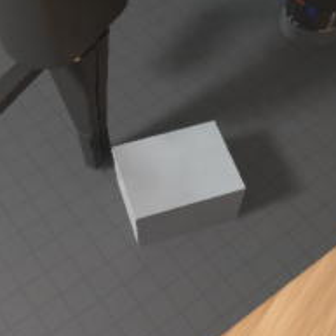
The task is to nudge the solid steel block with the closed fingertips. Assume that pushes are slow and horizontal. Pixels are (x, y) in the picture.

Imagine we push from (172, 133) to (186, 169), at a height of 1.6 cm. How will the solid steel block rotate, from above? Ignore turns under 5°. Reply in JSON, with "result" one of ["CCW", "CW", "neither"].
{"result": "CW"}
